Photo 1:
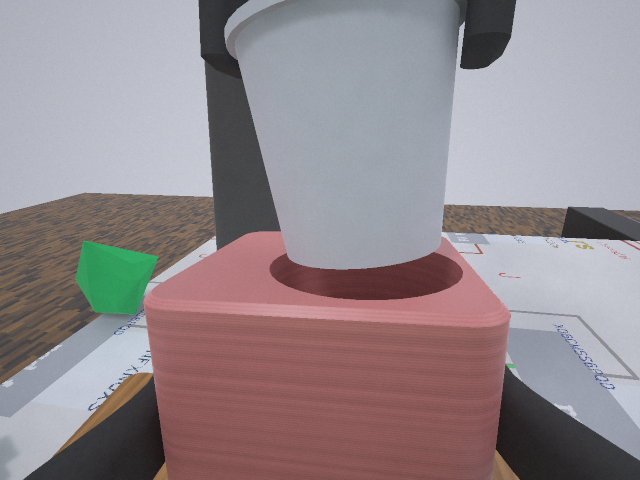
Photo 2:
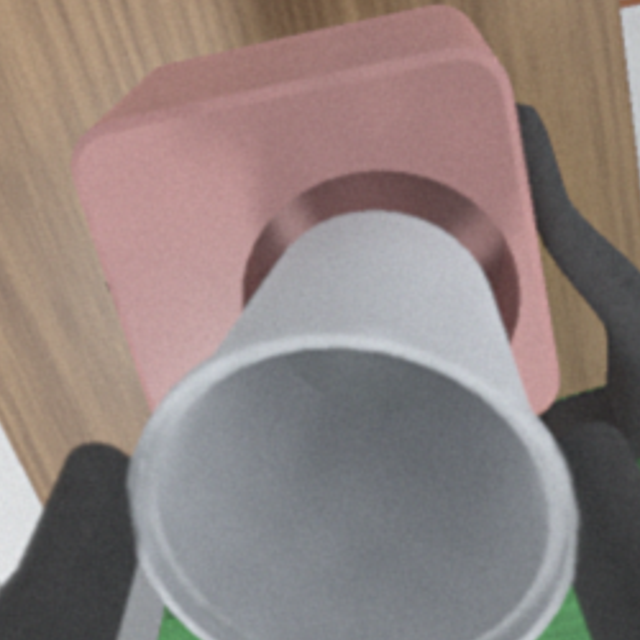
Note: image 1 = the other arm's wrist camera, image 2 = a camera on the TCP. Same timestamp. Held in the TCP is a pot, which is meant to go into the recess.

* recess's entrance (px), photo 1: (363, 263)
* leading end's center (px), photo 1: (361, 245)
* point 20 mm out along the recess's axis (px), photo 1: (364, 172)
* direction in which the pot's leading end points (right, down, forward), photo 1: [0.11, 0.97, 0.22]
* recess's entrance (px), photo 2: (380, 302)
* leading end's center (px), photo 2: (378, 316)
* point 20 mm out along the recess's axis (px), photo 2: (382, 374)
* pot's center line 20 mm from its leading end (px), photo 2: (366, 396)
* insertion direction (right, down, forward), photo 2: [0.04, -0.32, 0.95]
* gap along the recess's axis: 4.3 mm
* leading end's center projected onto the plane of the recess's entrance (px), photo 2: (378, 303)
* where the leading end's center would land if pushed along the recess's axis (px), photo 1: (361, 263)
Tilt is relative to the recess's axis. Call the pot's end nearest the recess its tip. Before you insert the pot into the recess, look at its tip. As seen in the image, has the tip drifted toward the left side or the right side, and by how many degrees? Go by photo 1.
The right side, 5.3 degrees
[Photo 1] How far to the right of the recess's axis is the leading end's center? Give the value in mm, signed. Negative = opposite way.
-0.3
